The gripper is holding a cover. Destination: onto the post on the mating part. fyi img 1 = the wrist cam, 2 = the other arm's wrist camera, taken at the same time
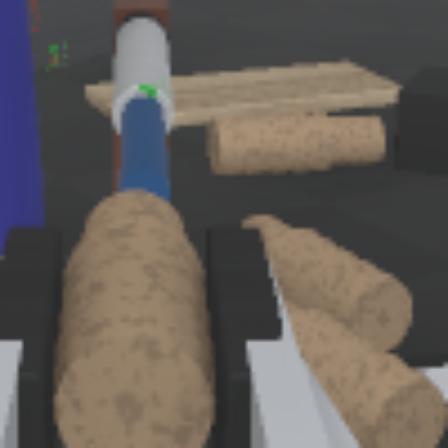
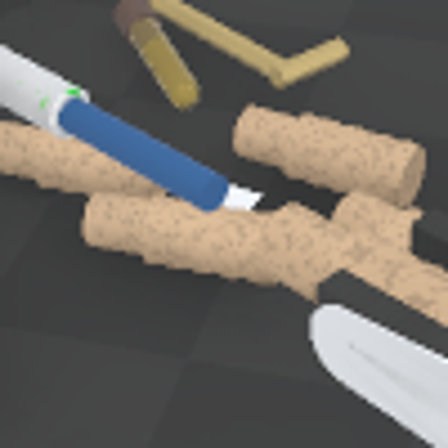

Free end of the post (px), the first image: [144, 193]
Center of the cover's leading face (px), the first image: [134, 238]
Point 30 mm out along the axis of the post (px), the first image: [146, 265]
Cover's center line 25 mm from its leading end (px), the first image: [134, 308]
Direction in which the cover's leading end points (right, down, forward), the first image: [0.00, -0.22, 0.97]
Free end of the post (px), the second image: [214, 194]
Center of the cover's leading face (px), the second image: [280, 237]
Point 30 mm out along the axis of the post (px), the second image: [325, 257]
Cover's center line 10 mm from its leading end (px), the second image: [319, 259]
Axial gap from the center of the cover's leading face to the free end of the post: 20 mm
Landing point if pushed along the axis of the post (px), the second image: [208, 197]
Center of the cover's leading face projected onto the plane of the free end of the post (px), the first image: [134, 192]

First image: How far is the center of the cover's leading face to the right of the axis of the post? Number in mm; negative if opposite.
-2

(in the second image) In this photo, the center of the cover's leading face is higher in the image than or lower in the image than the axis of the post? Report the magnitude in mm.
Lower, 1 mm
